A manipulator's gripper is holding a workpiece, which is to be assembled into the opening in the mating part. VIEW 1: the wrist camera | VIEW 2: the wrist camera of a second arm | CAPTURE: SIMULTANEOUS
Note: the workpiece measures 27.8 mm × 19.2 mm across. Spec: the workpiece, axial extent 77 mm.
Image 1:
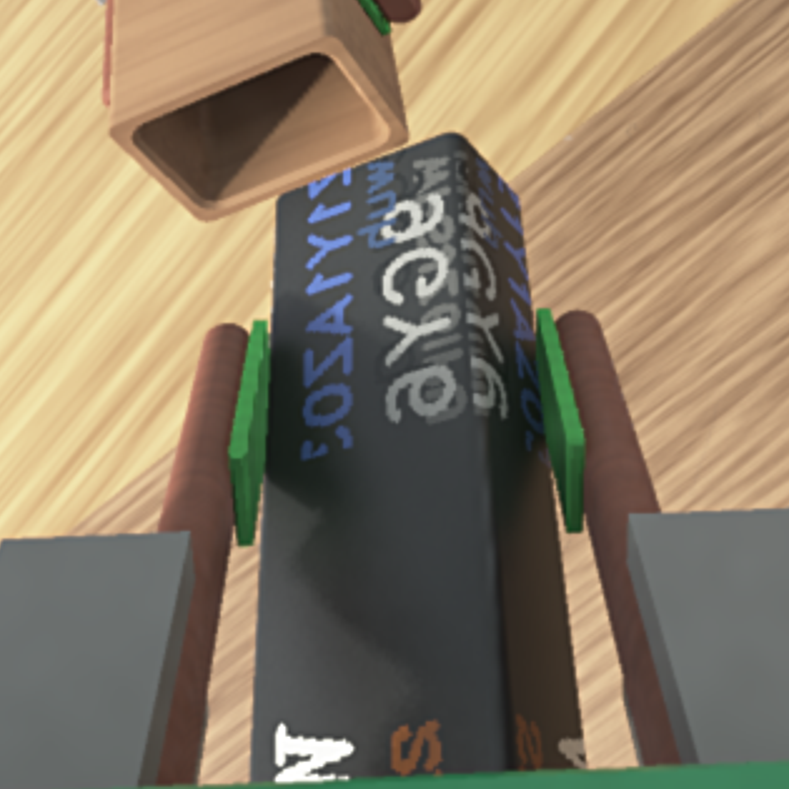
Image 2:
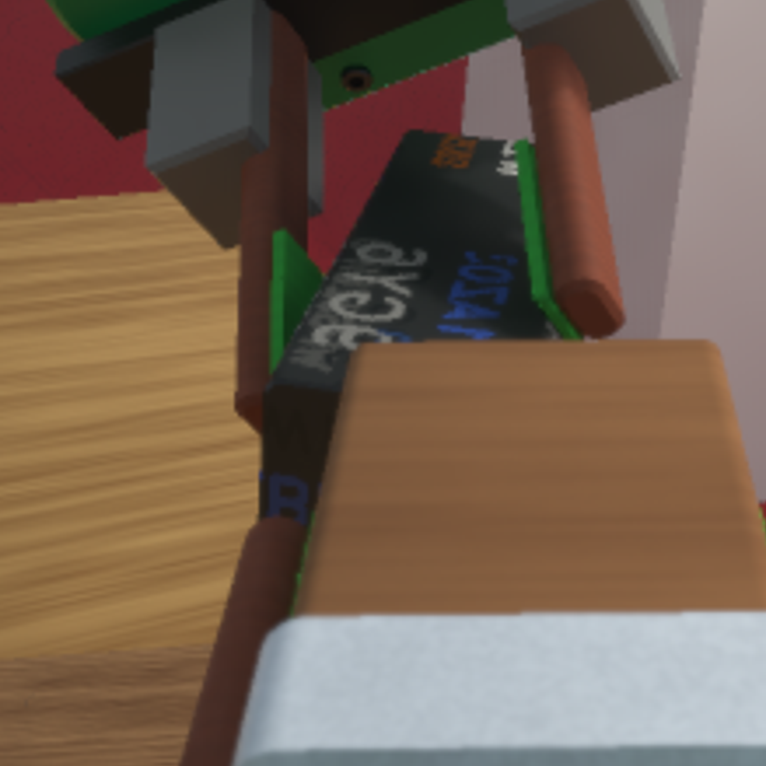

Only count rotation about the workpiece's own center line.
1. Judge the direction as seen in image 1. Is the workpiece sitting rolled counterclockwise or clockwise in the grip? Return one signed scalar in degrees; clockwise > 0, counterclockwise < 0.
-29
